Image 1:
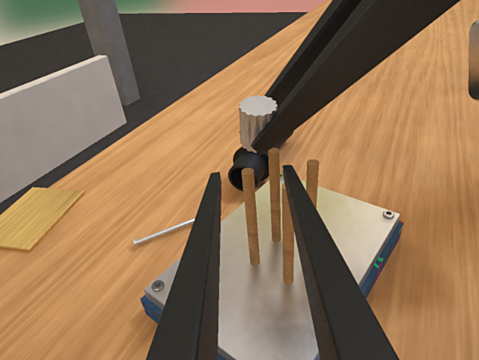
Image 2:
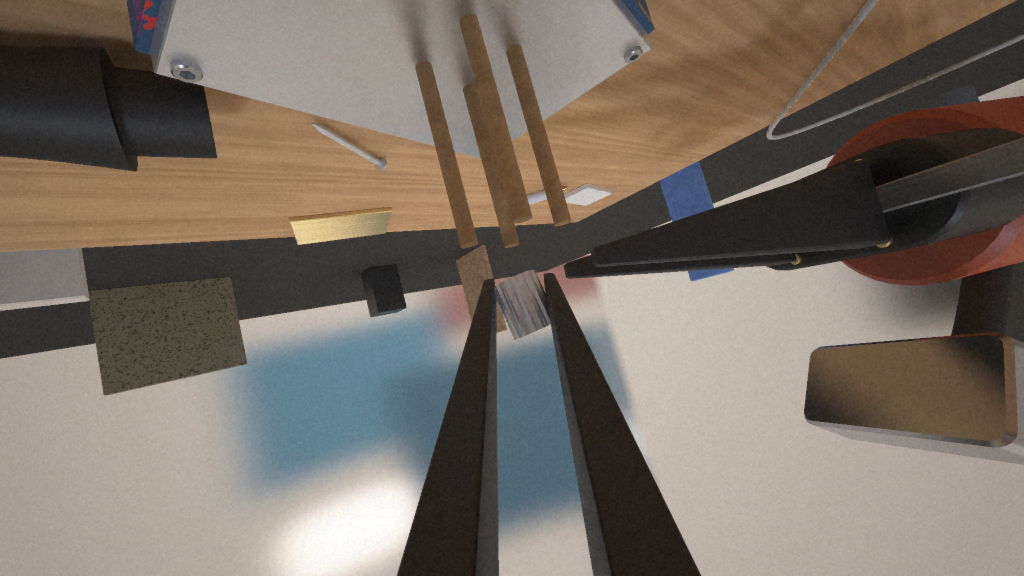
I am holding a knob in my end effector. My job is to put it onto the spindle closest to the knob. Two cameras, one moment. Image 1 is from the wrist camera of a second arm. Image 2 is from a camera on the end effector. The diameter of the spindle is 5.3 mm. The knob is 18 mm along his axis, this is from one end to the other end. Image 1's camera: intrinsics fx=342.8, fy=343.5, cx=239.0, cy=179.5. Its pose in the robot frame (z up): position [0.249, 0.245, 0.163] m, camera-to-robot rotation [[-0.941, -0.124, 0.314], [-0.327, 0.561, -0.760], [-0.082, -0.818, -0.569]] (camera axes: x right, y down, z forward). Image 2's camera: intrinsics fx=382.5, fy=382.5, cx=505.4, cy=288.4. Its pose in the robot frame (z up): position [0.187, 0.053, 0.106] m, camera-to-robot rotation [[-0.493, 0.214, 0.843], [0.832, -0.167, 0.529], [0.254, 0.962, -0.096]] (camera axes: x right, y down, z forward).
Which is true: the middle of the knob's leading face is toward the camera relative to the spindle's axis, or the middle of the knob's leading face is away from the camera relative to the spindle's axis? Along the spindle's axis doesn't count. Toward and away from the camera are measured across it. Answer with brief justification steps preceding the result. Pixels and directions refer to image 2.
Image 2: leading end at (513, 279), spindle at (512, 245)
Image 1: leading end at (257, 141), spindle at (247, 171)
Let g be the gap along the axis, d the offset away from image 2's camera, and s the offset to the right in image 2
s ≈ -2.6 mm
In image 2 it looks 10.7 mm out along the axis: 0.98 g + 0.2 d = 10.7
In image 1 it looks 5.5 mm across the axis (right is positive): -0.97 d + 0.23 s = 5.5
Solving: g = 12.2 mm, d = -6.3 mm
Answer: toward
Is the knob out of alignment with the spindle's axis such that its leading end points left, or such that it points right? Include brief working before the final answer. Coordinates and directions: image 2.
Leading end at (513, 279)
10 mm back along its center line: (525, 307)
If it were straight, that would be at (521, 309)
The difference has a component of 5.1 px right
At about 3.12 px/mm, that's 5.1 / 3.12 = 1.6 mm
Its rear end leans asin(1.6 / 10) = 9° that way, so its leading end points left
Answer: left
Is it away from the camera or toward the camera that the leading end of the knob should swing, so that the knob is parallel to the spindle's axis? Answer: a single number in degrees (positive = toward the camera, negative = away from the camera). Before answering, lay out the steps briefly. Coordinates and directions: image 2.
If it were straight, the knob would be seen about 83° from end-on
It's seen about 83° from end-on
Its rear end leans 83 - 83 = 0°
Answer: 0
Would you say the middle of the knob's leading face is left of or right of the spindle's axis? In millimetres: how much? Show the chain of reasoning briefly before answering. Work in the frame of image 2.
Leading end at (513, 279), spindle at (512, 245)
Gap along the axis ≈ 12.2 mm
Pushed straight on, it lands at (503, 243)
Its miss has a component of 7.9 px left
Scale that way ≈ 2.99 px/mm
Offset = 7.9 / 2.99 = 2.6 mm
Answer: left, 2.6 mm
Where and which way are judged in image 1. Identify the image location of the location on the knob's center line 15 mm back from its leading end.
(258, 111)
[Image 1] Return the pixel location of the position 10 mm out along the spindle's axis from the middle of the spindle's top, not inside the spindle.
(246, 151)
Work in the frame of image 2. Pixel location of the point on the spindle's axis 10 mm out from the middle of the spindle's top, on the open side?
(519, 273)
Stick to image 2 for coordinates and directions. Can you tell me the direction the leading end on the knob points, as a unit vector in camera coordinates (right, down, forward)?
[-0.41, -0.91, 0.10]
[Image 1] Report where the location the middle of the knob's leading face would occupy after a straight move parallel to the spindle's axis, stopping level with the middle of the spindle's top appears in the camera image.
(259, 165)
